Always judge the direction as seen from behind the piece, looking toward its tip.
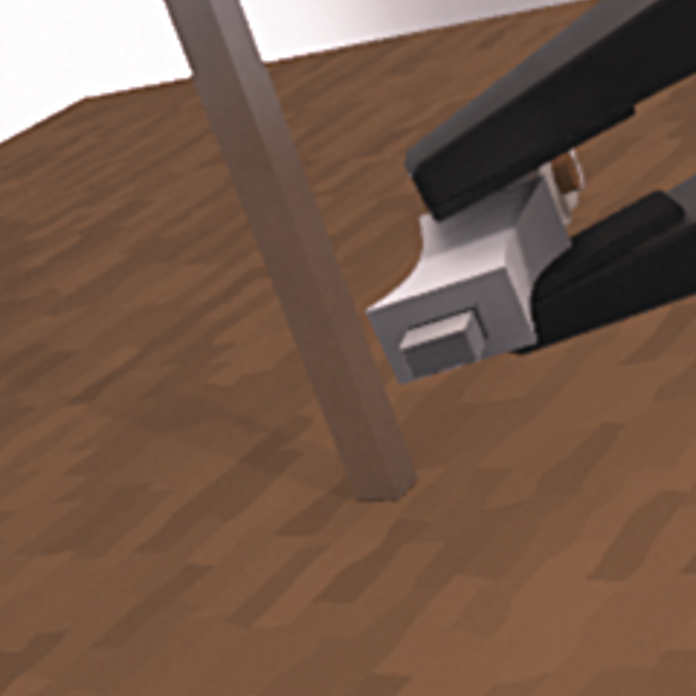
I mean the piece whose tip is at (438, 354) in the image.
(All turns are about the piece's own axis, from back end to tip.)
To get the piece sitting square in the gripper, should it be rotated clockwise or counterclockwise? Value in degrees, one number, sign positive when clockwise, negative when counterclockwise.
+6
